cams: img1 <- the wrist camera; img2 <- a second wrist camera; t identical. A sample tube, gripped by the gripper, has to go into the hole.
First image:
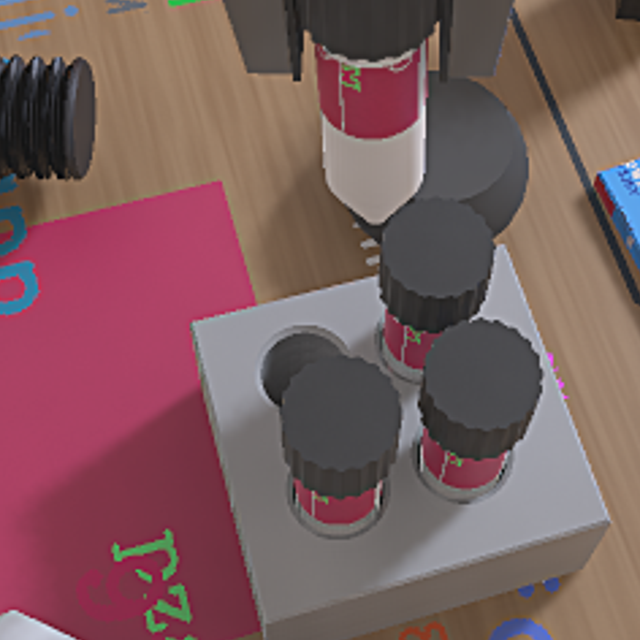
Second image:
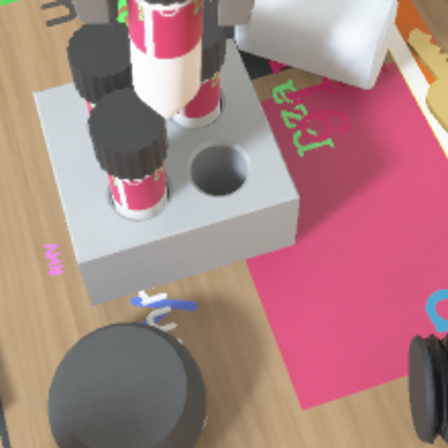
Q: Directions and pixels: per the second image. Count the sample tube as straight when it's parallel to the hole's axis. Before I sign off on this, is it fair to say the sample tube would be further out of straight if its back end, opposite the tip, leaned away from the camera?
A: No
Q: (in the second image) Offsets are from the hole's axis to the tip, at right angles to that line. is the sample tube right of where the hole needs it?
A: no
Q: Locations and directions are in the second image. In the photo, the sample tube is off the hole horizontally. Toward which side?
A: The left side
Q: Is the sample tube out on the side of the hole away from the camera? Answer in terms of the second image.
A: No
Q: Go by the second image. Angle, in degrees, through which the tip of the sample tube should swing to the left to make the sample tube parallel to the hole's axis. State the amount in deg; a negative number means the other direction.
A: -3
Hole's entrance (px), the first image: [304, 370]
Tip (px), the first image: [375, 213]
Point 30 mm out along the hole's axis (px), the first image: [302, 298]
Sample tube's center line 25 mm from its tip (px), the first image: [373, 123]
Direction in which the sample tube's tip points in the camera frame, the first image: [0.01, 0.53, 0.85]
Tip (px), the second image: [167, 111]
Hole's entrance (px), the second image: [219, 168]
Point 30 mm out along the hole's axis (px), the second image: [216, 108]
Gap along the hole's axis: 43.0 mm
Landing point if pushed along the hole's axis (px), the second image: [177, 197]
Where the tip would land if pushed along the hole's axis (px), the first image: [367, 327]
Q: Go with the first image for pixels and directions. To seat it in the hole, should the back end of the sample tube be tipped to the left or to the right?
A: right
